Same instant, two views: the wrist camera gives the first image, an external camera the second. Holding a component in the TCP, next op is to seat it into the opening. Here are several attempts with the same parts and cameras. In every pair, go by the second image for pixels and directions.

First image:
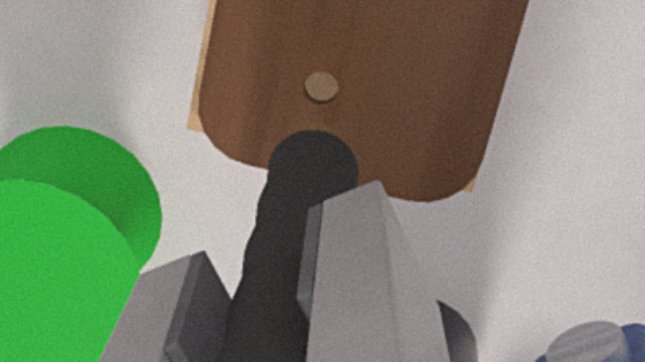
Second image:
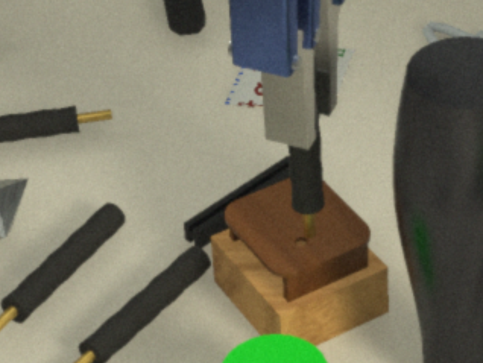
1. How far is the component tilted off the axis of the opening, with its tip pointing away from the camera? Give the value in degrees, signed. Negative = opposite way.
-0.7
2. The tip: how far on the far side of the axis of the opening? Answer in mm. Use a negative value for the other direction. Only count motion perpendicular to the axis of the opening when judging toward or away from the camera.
-3.5
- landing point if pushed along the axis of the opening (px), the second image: [310, 247]

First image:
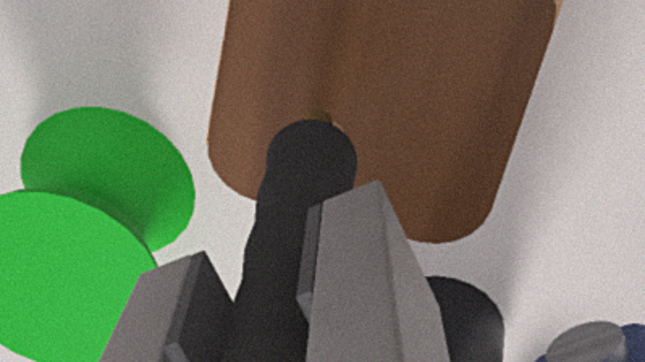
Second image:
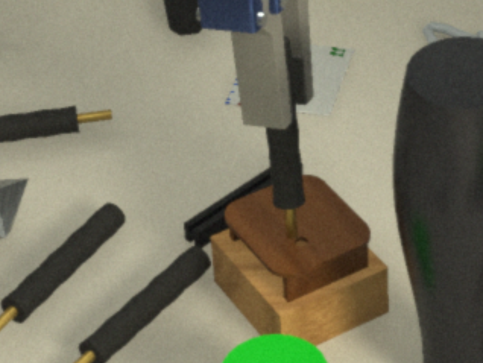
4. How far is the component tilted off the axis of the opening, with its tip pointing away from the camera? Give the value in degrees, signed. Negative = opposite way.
-11.7
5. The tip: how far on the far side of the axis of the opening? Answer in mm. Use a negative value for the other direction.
1.2
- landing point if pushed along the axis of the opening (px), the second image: [292, 239]
